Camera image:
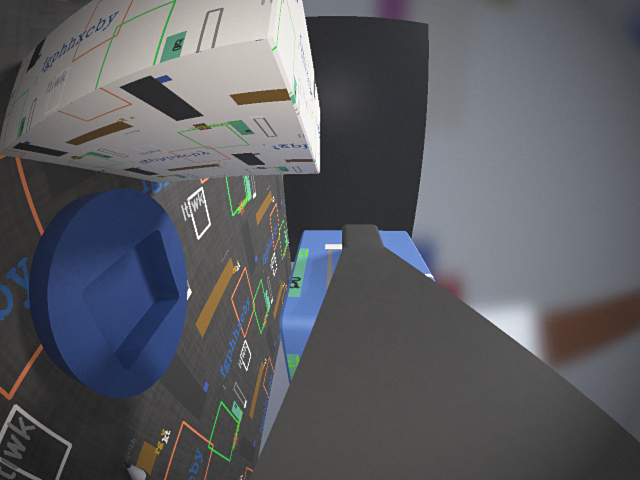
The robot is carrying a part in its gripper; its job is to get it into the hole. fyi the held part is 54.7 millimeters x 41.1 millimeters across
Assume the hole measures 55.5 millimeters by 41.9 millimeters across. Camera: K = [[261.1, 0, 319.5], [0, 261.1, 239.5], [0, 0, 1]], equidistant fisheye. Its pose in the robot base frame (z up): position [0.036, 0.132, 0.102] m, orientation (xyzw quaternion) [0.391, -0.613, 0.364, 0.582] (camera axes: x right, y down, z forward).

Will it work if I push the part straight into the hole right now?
Yes. It's lined up and straight, so push it straight in.
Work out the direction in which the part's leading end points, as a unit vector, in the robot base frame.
[0.00, 0.01, -1.00]
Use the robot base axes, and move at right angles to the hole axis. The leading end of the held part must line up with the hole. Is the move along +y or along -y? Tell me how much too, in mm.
0.0 mm
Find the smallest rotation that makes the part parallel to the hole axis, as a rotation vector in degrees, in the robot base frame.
[0, 0, 0]
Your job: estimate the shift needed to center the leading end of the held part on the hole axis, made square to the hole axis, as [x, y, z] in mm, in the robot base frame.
[-0.1, 0.0, 0.0]
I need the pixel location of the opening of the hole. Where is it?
(140, 296)
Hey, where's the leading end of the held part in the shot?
(297, 311)
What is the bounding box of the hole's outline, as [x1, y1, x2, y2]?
[79, 227, 180, 372]
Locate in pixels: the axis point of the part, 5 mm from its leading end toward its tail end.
(311, 311)
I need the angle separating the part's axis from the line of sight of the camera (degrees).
82.3
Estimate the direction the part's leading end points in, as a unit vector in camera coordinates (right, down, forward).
[-1.00, 0.00, 0.05]
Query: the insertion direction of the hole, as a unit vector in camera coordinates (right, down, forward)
[-1.00, -0.01, 0.06]
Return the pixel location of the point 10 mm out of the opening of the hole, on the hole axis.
(156, 298)
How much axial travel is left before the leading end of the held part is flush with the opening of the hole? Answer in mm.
71.6 mm
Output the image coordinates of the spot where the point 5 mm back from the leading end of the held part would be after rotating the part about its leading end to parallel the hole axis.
(311, 311)
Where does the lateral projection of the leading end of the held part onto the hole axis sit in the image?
(297, 311)
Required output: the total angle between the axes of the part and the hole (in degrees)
0.4
